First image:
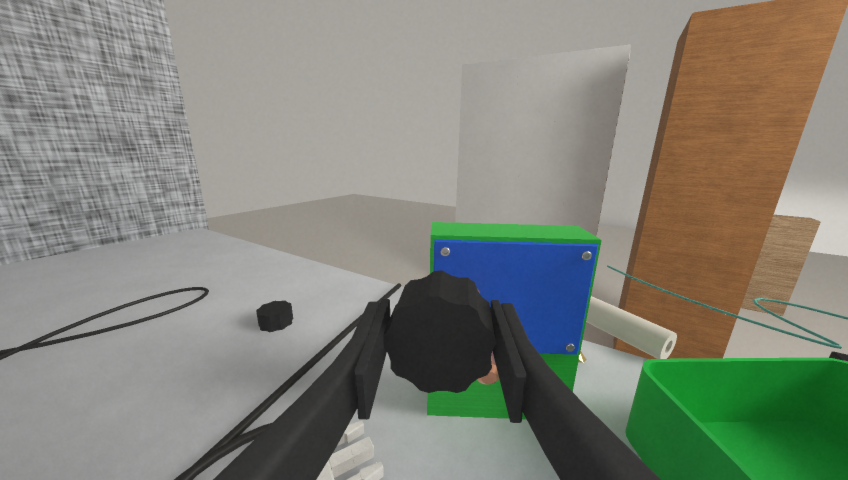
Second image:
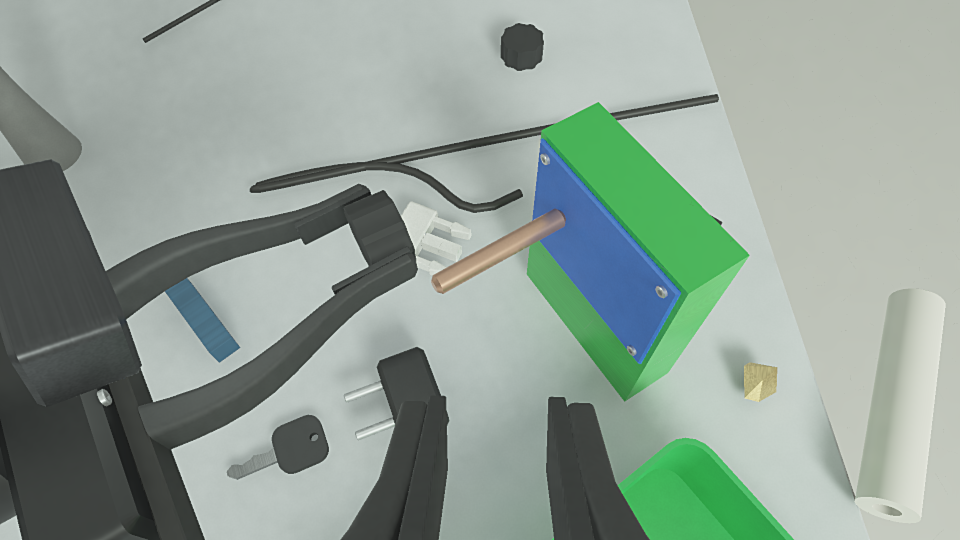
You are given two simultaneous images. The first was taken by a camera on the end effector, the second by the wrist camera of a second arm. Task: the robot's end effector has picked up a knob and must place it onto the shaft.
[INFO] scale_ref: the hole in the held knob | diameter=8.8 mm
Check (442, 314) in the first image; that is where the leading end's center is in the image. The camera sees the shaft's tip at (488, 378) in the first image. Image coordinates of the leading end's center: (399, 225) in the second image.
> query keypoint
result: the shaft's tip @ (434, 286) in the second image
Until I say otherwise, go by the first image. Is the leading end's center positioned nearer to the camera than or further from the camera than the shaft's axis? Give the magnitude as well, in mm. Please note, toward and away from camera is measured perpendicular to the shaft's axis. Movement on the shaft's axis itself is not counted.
27 mm nearer
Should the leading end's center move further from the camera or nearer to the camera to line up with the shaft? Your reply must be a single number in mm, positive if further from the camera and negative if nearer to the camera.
+27
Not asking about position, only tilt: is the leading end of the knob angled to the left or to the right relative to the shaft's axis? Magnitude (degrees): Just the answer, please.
3.9 deg right
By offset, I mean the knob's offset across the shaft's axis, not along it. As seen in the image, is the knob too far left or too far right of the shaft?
Too far left
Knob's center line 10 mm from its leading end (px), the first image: (439, 334)
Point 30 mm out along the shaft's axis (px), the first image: (508, 472)
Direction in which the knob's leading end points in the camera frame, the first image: [0.10, -0.29, 0.95]
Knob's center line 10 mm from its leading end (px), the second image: (374, 237)
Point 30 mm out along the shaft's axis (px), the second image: (364, 325)
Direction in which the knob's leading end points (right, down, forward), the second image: [0.88, -0.42, 0.22]
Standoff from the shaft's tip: 3 mm
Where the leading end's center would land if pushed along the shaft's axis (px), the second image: (406, 222)
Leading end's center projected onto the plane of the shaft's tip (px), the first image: (442, 309)
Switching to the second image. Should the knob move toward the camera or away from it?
away
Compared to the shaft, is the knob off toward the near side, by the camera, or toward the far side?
Toward the near side, 13 mm.
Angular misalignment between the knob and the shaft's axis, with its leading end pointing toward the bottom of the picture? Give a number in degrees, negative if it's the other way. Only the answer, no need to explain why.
+3.2
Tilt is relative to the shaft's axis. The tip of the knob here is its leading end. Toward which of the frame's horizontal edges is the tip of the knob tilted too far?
Toward the bottom edge
